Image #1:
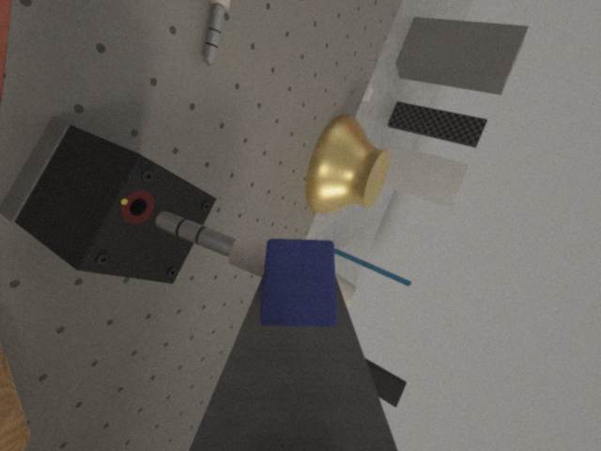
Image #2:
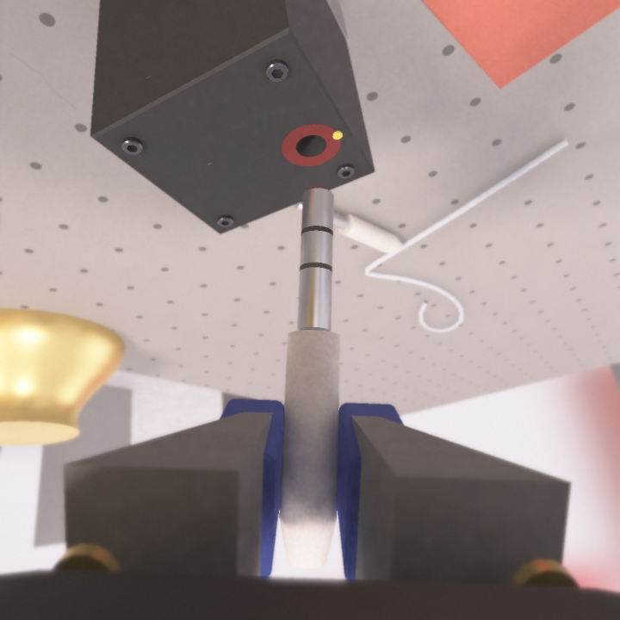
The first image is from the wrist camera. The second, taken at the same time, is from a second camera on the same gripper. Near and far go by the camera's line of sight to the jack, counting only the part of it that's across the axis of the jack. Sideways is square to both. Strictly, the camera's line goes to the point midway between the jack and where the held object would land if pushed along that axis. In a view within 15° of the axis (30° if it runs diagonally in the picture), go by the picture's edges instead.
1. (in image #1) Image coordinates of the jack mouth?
(138, 207)

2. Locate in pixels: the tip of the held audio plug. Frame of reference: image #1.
(160, 218)

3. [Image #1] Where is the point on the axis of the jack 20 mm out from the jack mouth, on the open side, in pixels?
(176, 227)

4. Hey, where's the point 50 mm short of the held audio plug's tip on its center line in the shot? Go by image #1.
(294, 273)

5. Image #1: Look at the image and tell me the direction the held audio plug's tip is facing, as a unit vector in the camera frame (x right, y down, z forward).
[-0.91, -0.34, 0.23]

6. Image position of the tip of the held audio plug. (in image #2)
(318, 191)

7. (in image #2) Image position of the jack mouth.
(311, 146)

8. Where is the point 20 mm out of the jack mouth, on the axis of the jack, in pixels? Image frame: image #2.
(323, 224)

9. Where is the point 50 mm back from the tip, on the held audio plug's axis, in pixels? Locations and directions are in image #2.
(310, 446)

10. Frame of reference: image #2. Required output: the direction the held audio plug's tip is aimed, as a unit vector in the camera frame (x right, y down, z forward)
[0.03, -0.96, 0.26]

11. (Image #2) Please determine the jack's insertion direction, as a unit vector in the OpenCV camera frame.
[-0.12, -0.91, 0.41]

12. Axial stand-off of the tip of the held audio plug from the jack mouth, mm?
11.9 mm

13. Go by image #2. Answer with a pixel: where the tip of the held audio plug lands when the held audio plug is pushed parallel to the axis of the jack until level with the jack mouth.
(311, 146)

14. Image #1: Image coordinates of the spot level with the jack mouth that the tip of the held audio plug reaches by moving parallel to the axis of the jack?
(138, 206)

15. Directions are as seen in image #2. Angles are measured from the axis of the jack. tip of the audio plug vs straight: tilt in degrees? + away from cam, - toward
-8°

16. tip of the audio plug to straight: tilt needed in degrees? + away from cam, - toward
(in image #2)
+8°
